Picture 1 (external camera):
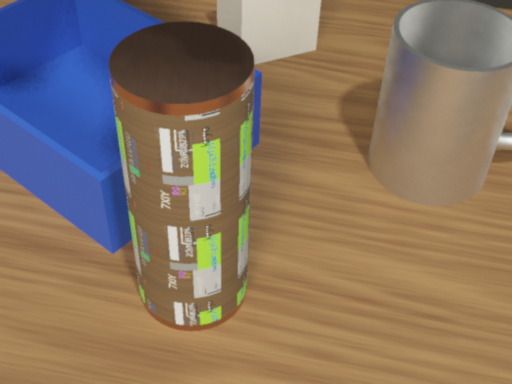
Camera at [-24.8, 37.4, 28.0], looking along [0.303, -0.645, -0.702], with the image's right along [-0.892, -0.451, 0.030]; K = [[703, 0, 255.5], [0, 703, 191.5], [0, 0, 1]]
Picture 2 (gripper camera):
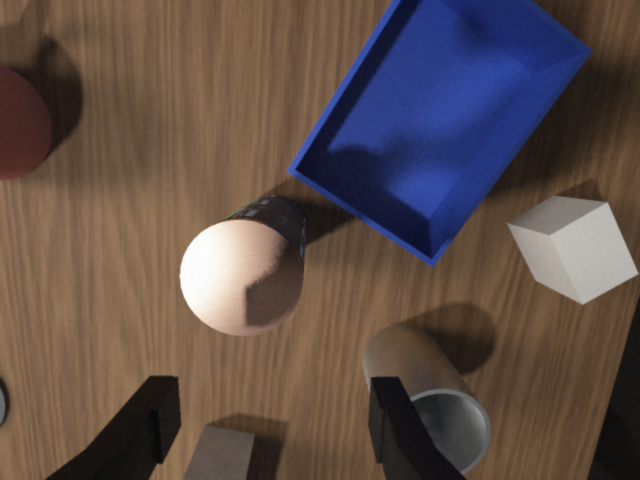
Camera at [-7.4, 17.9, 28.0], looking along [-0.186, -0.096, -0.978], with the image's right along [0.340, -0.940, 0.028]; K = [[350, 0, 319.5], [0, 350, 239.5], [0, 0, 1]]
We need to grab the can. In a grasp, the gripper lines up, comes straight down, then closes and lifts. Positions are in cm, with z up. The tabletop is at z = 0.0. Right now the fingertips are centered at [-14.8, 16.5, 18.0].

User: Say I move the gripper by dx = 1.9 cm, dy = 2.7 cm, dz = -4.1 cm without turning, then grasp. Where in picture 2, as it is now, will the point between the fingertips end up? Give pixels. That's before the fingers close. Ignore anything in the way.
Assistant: [238, 281]

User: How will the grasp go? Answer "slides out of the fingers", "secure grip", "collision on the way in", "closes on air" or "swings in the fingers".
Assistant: closes on air

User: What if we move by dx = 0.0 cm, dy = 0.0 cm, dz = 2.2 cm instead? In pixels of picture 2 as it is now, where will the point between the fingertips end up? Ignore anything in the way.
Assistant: [267, 456]
